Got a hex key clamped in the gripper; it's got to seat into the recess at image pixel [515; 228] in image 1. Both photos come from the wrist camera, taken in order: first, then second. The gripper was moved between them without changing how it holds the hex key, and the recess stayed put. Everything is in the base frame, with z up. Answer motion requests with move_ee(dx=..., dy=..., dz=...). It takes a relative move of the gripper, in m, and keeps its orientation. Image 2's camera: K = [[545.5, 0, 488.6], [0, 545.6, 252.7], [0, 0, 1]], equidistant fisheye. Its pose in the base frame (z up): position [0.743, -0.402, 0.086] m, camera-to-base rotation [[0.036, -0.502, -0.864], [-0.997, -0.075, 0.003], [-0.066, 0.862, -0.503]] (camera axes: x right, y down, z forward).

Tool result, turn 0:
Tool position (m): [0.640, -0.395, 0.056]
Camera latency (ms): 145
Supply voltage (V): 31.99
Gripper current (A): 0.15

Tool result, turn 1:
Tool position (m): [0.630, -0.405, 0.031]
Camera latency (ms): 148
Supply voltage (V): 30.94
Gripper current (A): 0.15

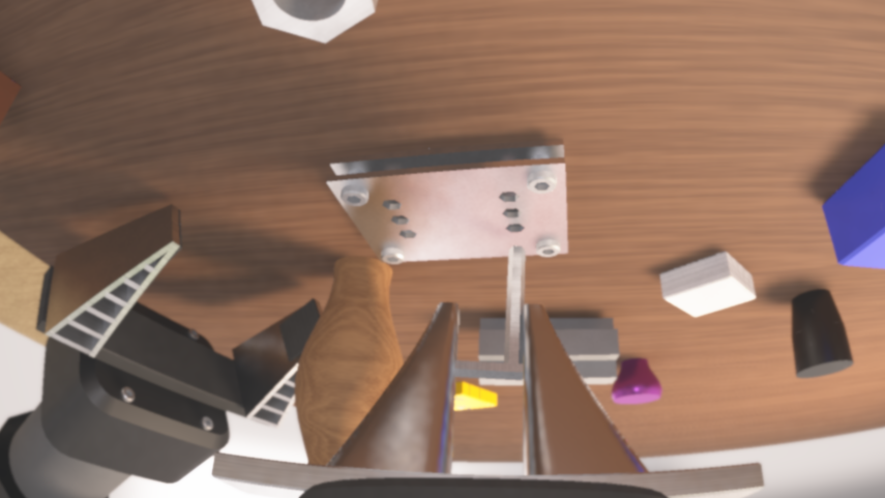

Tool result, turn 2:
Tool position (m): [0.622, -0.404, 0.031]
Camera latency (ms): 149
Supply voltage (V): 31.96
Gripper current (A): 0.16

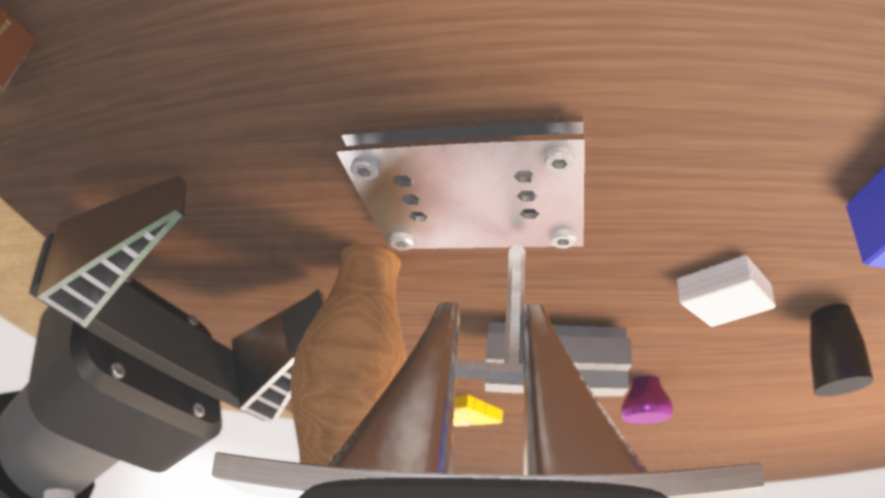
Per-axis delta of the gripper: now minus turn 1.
[-0.008, 0.001, 0.000]
